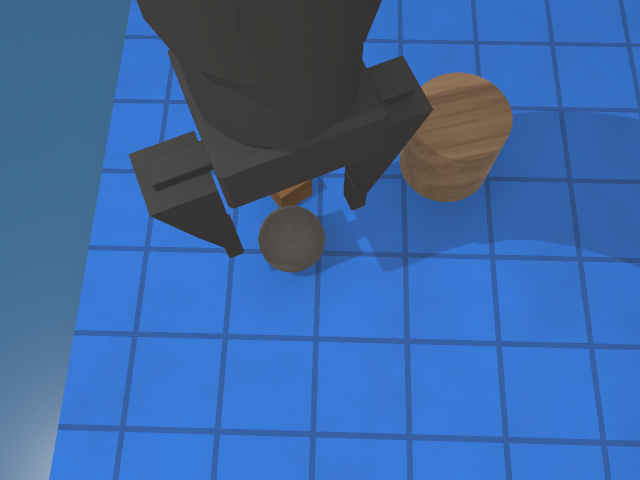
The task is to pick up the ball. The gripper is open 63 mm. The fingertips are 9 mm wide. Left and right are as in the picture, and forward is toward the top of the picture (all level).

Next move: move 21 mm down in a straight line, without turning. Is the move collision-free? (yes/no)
yes
